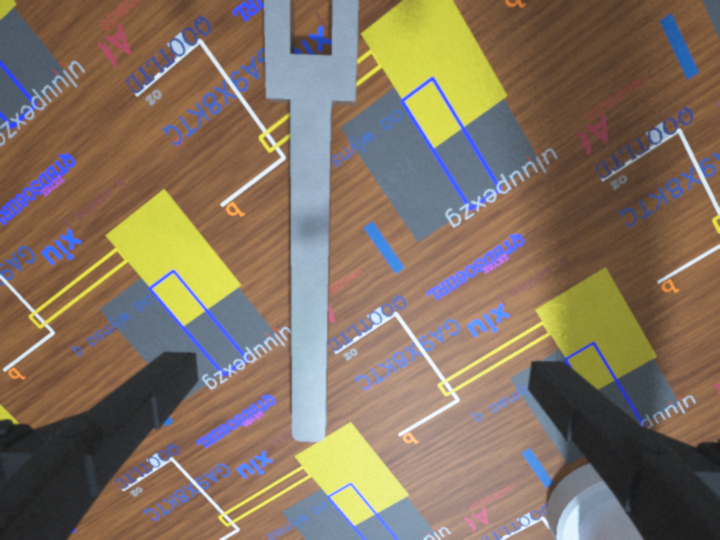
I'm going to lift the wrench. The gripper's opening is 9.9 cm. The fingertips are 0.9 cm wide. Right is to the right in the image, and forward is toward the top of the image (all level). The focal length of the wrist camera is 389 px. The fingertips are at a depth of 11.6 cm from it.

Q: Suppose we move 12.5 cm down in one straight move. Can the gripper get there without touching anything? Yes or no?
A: Yes

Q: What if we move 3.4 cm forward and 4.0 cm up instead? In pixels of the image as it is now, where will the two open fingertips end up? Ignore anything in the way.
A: (85, 298) and (640, 311)

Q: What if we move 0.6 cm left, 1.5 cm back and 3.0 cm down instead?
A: (219, 364) and (476, 370)

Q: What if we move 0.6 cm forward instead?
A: (195, 348) and (531, 356)

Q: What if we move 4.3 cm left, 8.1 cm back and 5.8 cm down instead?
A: (177, 458) and (376, 463)

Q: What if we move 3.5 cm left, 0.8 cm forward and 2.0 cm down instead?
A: (121, 316) and (406, 322)

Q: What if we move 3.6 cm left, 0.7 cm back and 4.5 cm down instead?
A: (160, 330) and (397, 335)

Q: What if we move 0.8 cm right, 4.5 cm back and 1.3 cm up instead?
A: (222, 529) and (560, 539)
